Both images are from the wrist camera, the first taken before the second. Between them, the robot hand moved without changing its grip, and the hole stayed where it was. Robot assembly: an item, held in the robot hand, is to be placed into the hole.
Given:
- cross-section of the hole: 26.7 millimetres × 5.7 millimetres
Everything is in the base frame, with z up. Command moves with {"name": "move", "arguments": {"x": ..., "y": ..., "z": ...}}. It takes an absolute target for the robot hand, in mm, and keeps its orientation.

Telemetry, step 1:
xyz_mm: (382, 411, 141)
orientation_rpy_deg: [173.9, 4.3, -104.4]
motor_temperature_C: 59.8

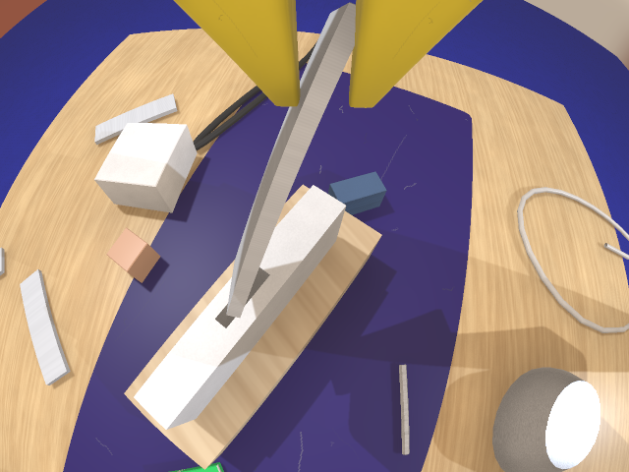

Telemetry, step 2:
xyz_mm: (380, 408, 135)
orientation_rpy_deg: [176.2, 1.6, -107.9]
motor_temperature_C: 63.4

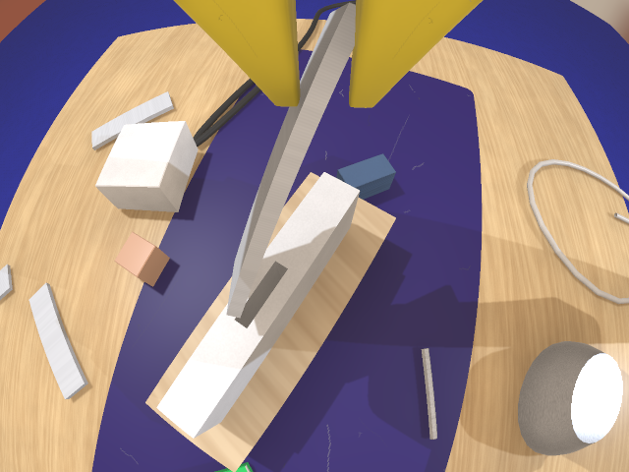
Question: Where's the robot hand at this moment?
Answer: (380, 408, 135)
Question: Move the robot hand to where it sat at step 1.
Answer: {"name": "move", "arguments": {"x": 382, "y": 411, "z": 141}}
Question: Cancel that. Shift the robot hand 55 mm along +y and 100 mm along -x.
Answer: {"name": "move", "arguments": {"x": 280, "y": 463, "z": 135}}
